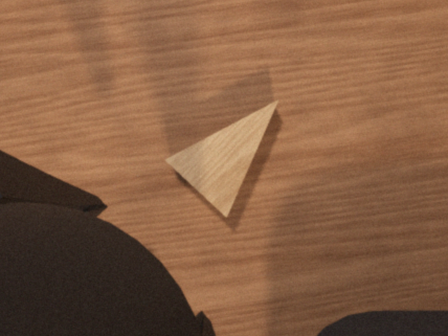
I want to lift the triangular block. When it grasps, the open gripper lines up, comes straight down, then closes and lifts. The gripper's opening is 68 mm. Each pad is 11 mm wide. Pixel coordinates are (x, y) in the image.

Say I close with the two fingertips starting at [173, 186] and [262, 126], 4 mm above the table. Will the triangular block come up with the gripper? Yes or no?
No
